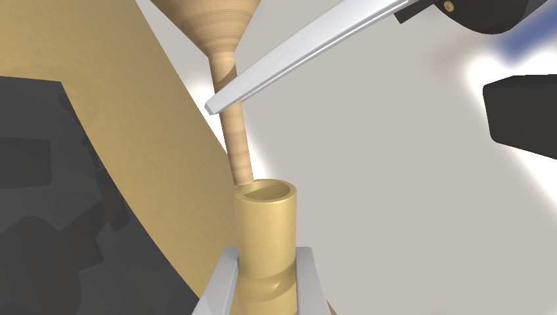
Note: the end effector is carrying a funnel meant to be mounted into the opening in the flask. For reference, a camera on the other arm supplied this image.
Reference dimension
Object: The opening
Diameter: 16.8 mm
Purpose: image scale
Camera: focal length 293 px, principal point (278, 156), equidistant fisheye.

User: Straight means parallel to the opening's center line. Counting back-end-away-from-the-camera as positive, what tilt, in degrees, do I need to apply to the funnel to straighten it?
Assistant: -7 degrees

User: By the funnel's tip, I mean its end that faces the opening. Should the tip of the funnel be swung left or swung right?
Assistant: It should be swung left.

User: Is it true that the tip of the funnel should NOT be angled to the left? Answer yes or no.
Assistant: no

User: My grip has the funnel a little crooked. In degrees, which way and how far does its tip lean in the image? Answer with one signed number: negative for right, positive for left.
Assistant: -9°

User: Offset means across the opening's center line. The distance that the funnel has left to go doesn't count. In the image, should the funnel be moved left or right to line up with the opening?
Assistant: Right

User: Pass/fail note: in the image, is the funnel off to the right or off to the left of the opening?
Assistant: Off to the left

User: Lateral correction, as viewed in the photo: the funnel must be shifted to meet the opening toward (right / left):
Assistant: Right
